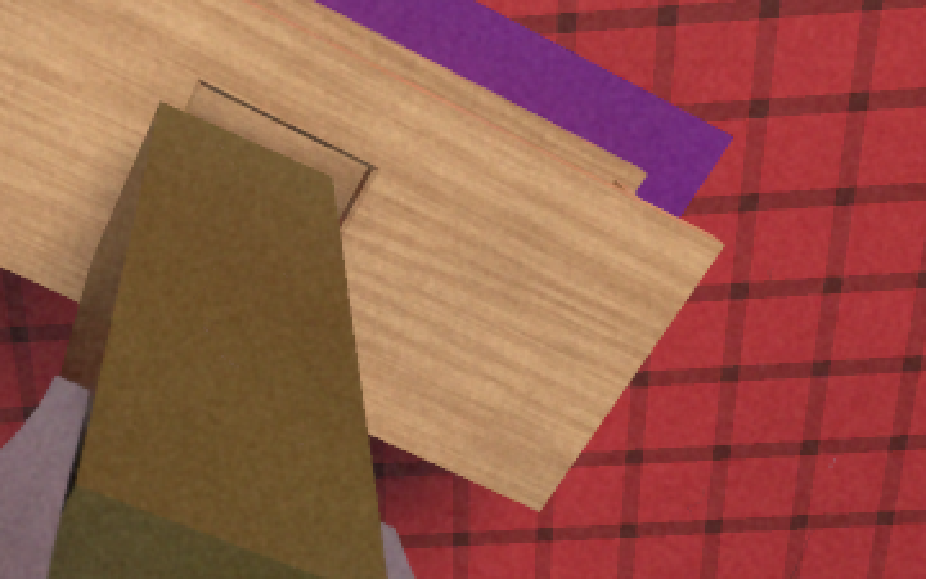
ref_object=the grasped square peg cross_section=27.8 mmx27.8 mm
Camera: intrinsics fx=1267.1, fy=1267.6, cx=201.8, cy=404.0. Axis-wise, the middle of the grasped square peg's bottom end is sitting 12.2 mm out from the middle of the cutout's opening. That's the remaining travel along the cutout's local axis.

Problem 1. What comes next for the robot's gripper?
Tilt the grasped square peg's rear end 5.4° nearer to the camera, pivoting on its tip. Move the grasped square peg 5.5 mm to the right and 2.4 mm further from the camera. Then push it straight in.

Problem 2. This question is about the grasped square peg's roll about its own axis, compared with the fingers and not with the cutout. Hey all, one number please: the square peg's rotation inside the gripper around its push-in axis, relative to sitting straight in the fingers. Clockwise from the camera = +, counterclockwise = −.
-1.5°

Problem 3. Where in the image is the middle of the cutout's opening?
[244, 213]

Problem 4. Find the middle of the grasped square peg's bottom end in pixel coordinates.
[209, 219]

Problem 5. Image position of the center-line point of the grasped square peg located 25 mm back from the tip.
[202, 291]

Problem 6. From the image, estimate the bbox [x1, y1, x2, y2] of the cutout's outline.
[121, 86, 373, 330]

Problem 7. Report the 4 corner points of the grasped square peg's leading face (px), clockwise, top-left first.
[160, 100], [332, 176], [253, 328], [91, 260]

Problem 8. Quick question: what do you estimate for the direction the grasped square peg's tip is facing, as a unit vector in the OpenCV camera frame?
[0.04, -0.51, 0.86]

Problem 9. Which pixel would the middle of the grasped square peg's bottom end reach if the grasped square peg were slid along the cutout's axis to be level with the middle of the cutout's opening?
[211, 197]

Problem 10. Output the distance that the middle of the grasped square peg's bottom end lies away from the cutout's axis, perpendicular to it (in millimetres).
6.0
